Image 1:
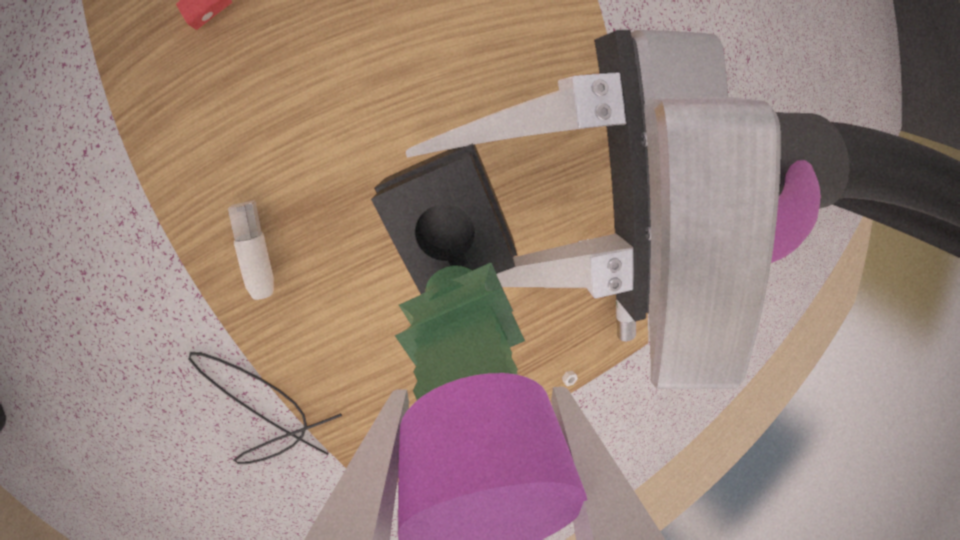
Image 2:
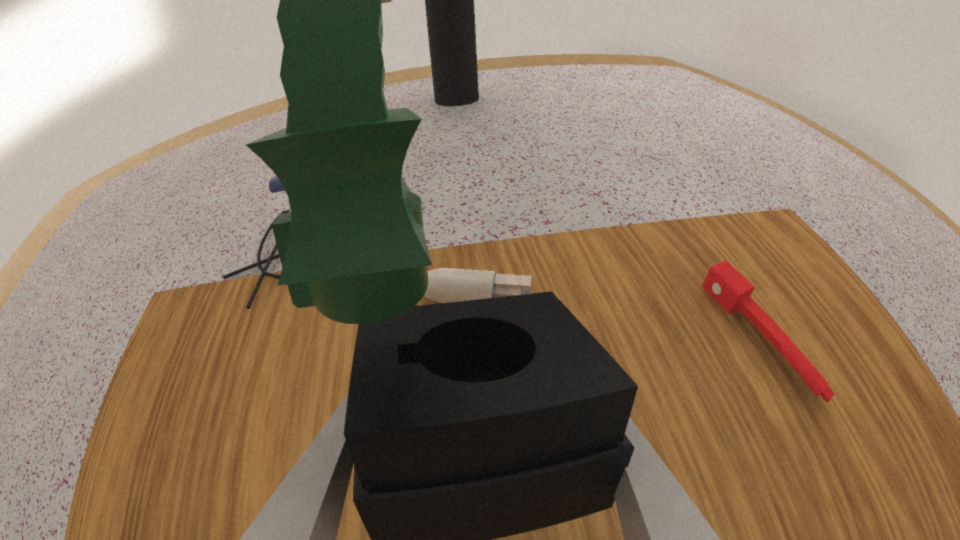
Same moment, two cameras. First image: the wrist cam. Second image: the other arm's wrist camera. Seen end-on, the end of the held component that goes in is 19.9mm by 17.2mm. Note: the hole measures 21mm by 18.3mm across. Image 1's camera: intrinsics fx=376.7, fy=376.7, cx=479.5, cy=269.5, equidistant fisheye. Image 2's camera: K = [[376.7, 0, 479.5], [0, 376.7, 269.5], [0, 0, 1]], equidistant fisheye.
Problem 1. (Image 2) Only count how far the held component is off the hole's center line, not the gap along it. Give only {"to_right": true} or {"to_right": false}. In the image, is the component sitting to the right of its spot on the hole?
{"to_right": false}
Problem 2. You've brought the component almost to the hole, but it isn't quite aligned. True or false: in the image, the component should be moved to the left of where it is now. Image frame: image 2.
False
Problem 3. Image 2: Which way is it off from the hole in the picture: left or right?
Left
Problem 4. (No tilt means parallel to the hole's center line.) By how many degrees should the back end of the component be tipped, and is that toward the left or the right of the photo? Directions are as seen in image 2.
1.5°, toward the right.
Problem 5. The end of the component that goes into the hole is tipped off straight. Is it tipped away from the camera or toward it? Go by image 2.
away
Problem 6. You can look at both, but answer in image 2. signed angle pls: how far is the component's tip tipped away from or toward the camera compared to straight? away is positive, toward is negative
+6.4°
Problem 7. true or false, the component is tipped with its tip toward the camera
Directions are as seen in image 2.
false
